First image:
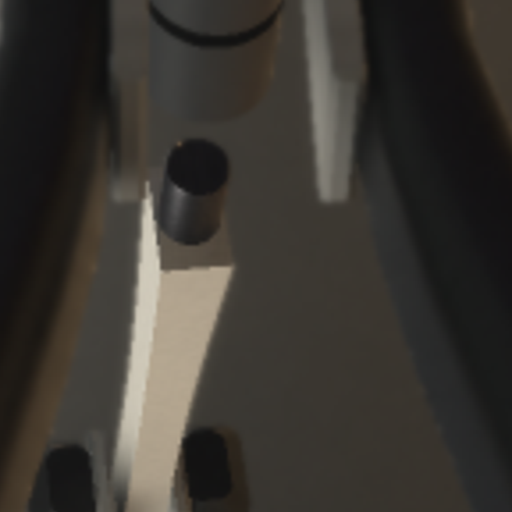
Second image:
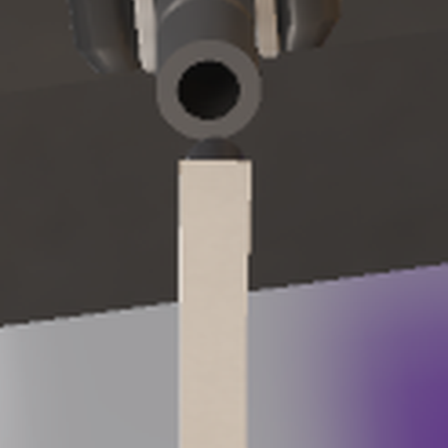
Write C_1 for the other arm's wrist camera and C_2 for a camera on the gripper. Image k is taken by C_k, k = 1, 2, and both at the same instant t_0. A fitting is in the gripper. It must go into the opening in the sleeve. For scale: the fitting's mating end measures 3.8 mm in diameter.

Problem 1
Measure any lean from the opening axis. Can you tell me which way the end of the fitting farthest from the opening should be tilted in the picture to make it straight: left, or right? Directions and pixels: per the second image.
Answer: Right
